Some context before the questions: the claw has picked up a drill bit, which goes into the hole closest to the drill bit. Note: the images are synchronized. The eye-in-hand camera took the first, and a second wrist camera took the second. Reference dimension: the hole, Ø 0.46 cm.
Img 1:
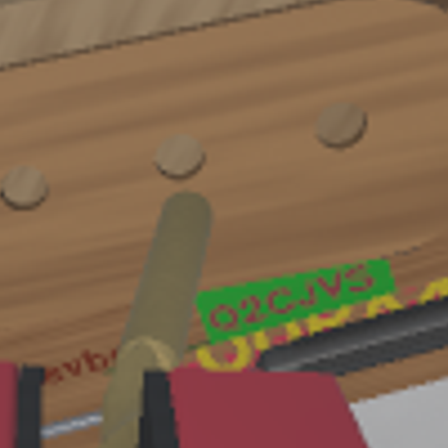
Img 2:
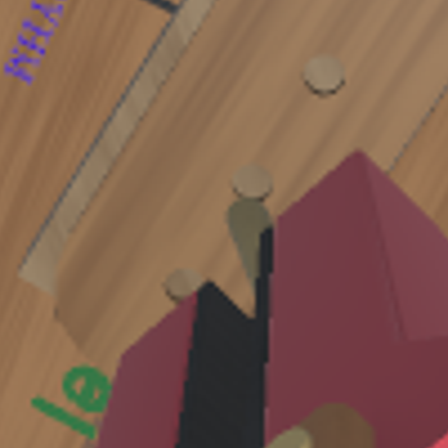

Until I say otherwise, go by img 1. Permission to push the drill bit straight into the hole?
Not yet. Swing the drill bit's tail end 11° right and 4° farther from the camera, pivoting on its leading end. Then push it straight in.
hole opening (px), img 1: (180, 157)
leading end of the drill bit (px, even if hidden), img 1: (187, 213)
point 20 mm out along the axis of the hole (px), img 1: (202, 254)
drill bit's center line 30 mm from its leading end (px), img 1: (140, 392)
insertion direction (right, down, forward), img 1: [0.03, -0.42, 0.91]
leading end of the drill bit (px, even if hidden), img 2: (246, 216)
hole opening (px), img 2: (252, 183)
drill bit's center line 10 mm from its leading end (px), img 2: (257, 241)
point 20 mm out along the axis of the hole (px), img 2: (244, 254)
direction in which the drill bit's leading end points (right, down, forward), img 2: [-0.14, -0.28, 0.95]
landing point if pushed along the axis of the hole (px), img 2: (251, 179)
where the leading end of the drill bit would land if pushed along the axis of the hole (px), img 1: (176, 162)
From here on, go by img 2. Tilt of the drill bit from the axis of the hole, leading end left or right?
left
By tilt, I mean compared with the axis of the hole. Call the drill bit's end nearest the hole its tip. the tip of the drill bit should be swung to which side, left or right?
right
